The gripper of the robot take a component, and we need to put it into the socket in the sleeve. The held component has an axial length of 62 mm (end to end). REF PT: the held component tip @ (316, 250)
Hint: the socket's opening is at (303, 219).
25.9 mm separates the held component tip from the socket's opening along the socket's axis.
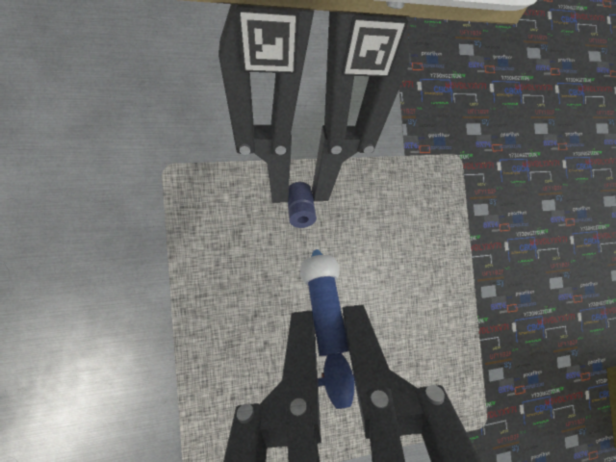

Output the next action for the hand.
Tilt the component's tail end 8° towards the camera, pivoting on its tip. Move the component 4 mm left and 9 mm away from the camera. Then slide it straight in.
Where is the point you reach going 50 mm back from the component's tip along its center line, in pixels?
(336, 369)
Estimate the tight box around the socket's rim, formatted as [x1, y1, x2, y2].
[297, 216, 308, 223]
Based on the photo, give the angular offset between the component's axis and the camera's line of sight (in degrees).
67°
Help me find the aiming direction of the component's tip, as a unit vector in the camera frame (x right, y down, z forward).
[-0.15, -0.88, 0.45]
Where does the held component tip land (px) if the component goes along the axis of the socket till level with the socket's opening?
(309, 208)
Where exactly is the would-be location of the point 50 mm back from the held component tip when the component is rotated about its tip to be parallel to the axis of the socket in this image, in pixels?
(335, 367)
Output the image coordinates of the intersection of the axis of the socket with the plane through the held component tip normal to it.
(309, 260)
